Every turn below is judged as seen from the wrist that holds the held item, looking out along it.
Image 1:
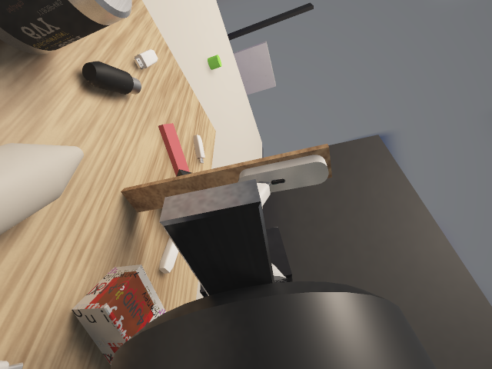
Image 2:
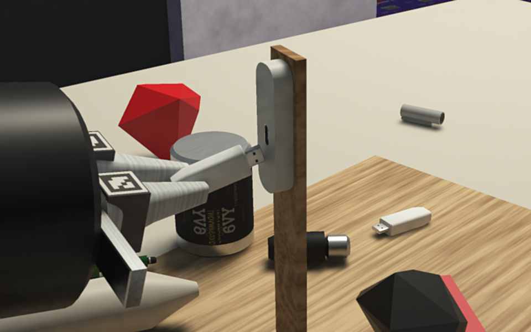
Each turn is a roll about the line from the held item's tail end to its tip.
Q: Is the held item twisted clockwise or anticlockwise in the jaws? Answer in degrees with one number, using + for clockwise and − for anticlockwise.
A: -6
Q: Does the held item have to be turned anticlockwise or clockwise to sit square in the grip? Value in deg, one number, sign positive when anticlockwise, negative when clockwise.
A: -6
